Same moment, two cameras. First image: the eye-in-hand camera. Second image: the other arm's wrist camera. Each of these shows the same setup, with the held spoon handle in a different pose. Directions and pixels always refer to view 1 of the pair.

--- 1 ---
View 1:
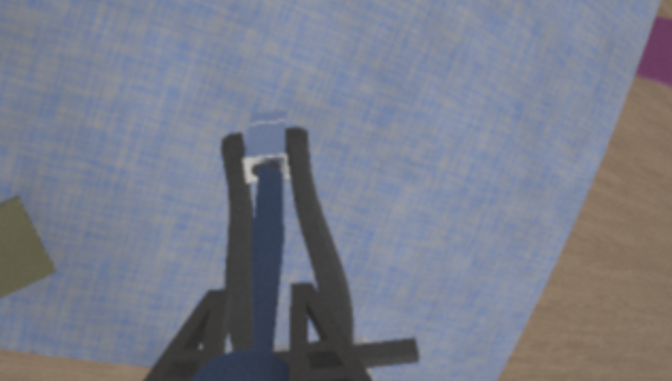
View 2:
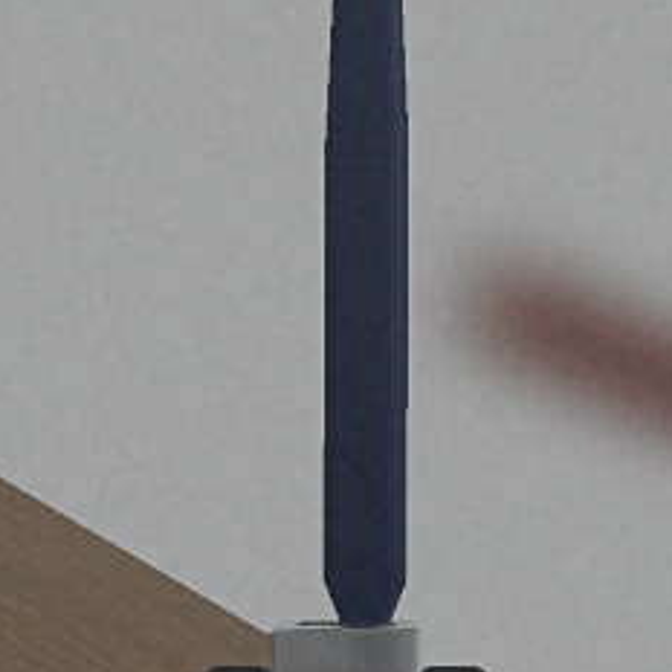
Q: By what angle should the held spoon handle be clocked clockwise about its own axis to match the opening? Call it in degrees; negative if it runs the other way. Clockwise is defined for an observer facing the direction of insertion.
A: -26
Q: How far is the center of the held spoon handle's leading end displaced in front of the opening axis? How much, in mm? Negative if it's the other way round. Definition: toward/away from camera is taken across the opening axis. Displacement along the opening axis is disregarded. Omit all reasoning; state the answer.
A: 0.3
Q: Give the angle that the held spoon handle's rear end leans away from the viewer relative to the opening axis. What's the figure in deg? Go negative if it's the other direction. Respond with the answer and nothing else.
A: 1
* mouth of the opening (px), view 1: x=265, y=169

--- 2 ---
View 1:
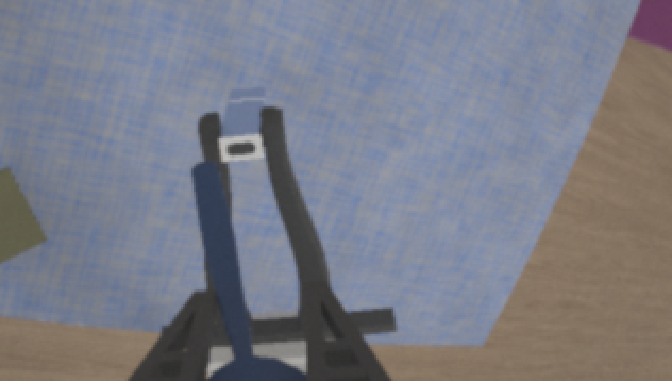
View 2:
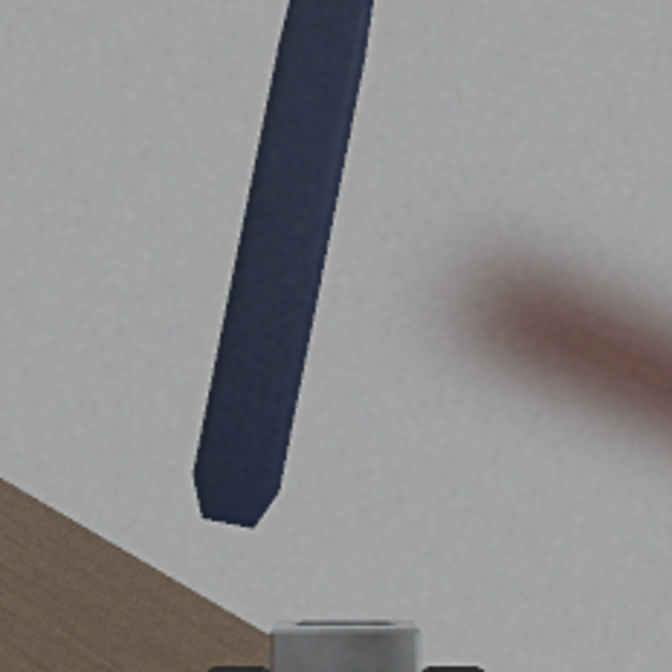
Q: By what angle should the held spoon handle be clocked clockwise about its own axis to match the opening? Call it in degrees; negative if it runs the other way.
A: 0
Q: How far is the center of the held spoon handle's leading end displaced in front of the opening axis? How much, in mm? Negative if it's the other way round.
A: -3.7
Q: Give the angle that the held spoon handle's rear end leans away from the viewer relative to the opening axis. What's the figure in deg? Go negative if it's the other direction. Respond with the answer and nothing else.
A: -3
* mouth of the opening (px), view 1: x=240, y=148

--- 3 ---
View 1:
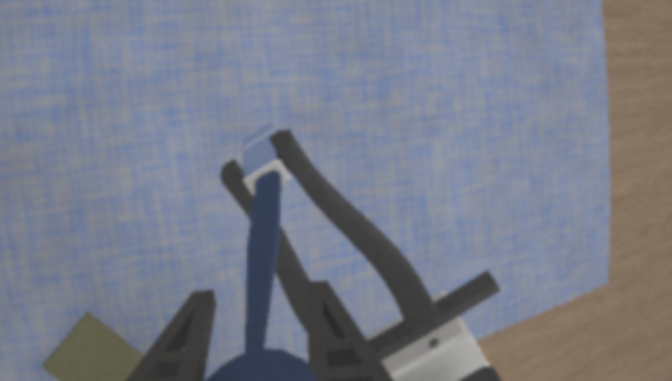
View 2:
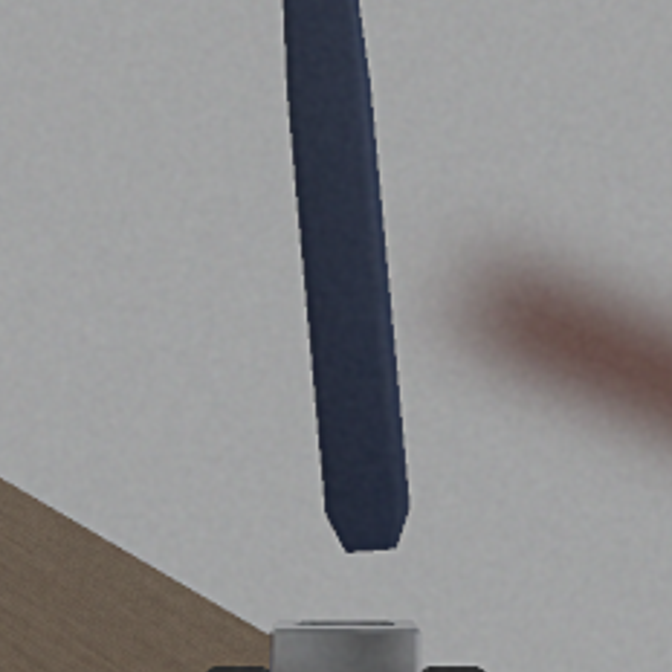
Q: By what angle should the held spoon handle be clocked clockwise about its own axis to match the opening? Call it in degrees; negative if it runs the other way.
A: -13
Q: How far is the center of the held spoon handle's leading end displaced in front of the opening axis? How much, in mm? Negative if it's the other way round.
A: 4.3
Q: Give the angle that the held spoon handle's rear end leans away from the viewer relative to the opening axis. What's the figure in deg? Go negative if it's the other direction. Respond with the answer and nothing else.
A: 2
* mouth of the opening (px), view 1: x=267, y=180

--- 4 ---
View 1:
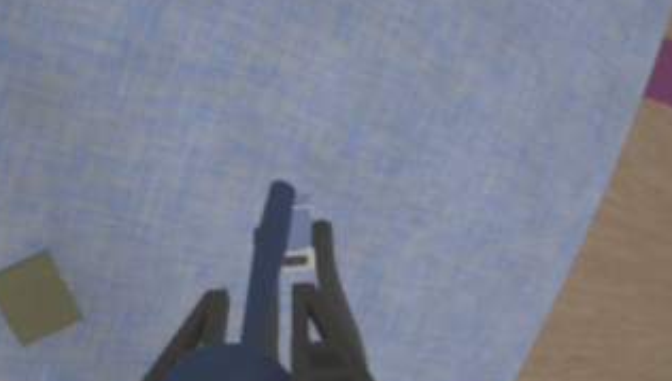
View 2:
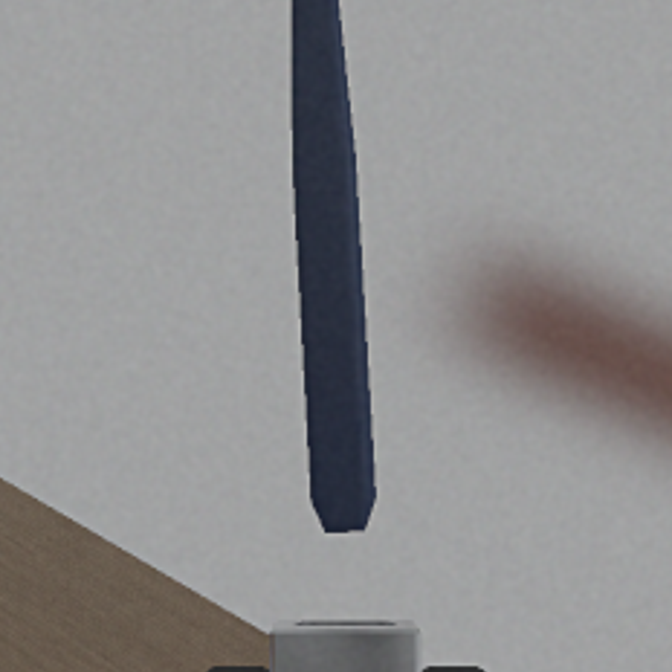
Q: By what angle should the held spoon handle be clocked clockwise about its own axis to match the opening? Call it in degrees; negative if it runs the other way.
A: -24
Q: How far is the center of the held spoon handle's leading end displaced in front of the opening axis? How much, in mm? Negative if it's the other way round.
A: 33.3
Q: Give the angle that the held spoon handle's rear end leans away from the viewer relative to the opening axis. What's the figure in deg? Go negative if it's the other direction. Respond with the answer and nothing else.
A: -3
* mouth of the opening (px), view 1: x=294, y=261
